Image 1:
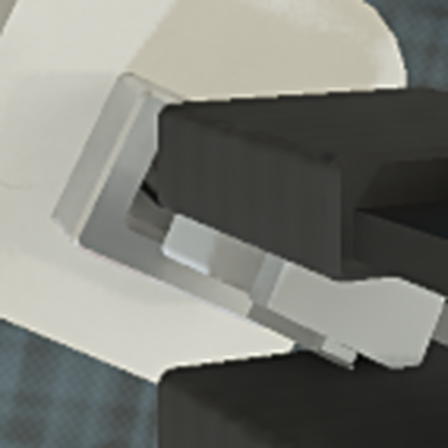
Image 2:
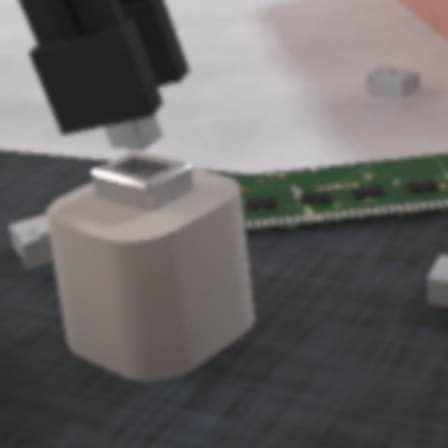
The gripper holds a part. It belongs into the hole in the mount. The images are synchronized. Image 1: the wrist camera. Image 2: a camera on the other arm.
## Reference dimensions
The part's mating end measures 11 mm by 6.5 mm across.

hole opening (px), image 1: [209, 212]
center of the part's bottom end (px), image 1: [235, 237]
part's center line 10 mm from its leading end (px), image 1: [320, 273]
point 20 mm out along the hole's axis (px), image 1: [322, 313]
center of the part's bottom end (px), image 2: [137, 142]
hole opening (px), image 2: [140, 167]
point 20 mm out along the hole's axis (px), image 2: [128, 75]
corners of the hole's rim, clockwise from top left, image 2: [109, 168], [134, 156], [173, 166], [148, 178]
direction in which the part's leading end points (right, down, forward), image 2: [0.33, 0.90, 0.27]
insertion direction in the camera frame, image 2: [0.12, 0.95, 0.27]
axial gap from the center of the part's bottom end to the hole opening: 5.4 mm
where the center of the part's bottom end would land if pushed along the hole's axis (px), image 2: [141, 166]
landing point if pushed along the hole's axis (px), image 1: [209, 213]

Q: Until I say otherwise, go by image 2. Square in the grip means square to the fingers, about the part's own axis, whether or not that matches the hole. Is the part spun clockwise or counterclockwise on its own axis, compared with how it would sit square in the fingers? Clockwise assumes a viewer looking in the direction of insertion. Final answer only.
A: clockwise

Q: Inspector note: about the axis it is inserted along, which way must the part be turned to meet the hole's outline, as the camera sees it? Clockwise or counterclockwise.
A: counterclockwise

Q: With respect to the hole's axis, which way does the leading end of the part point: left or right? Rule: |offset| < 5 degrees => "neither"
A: right

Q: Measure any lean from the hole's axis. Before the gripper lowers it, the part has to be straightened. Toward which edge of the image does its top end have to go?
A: Right
